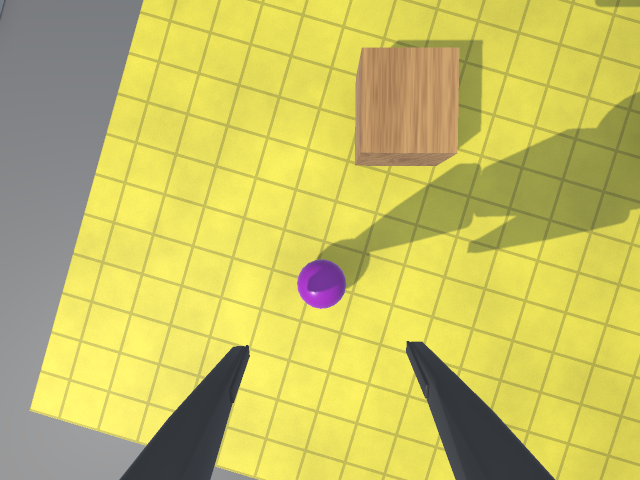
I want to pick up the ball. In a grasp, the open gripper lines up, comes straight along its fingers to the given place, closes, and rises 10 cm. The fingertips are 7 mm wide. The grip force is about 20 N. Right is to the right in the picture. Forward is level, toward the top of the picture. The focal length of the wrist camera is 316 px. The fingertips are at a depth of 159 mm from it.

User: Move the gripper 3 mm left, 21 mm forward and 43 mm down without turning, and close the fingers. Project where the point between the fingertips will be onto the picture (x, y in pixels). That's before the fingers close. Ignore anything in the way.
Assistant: (322, 291)

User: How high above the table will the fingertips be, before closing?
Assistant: 29 mm

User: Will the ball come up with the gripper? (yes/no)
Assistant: no
